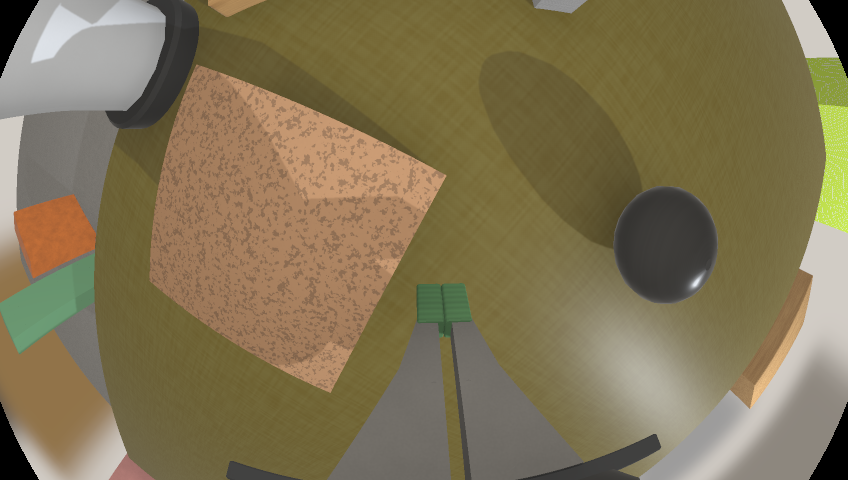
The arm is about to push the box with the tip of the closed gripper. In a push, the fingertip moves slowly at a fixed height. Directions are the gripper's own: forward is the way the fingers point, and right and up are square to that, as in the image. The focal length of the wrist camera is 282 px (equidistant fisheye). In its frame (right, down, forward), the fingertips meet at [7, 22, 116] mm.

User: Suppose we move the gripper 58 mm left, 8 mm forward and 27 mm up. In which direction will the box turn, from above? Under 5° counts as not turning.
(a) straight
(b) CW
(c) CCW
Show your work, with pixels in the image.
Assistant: The push goes from [440, 292] to [297, 227].
In the image, it goes mostly left.
The center of mass is at [282, 221]. Projected to the push's height, it's at [286, 219].
The push's line passes through the center of mass.
Pushing left, through the center of mass, slides it with almost no turn.
Answer: a
